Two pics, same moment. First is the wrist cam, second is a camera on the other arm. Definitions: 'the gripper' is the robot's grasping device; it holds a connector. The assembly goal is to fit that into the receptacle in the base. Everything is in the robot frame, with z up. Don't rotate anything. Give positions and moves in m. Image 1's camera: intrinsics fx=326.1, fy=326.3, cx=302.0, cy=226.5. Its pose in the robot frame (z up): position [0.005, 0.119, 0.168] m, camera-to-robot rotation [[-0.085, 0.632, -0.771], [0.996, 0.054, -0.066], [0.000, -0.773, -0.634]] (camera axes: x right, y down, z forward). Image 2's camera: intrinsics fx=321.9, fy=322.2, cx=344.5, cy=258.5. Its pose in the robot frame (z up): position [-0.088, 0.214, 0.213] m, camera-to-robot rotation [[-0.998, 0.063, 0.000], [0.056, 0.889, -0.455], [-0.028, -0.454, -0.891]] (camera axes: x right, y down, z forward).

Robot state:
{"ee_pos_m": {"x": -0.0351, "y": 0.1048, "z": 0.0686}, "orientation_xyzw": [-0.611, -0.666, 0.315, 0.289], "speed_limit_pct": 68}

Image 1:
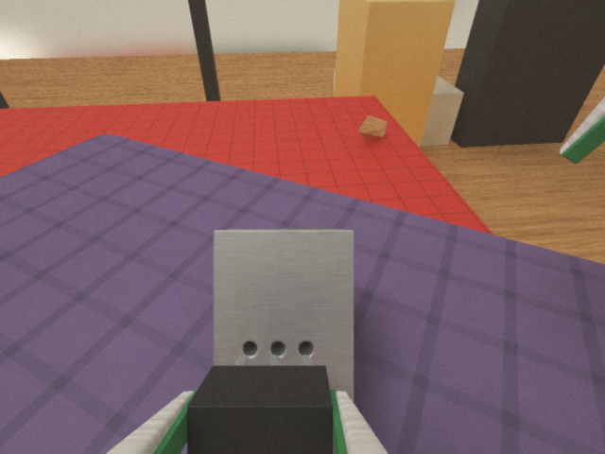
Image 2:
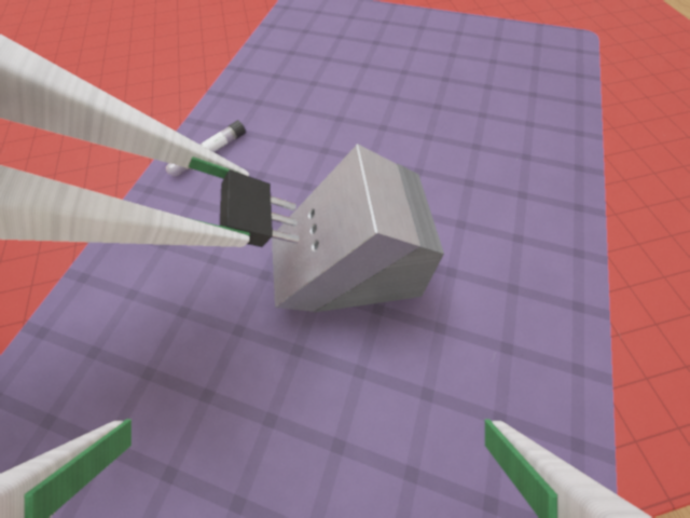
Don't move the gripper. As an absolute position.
{"x": -0.0351, "y": 0.1048, "z": 0.0686}
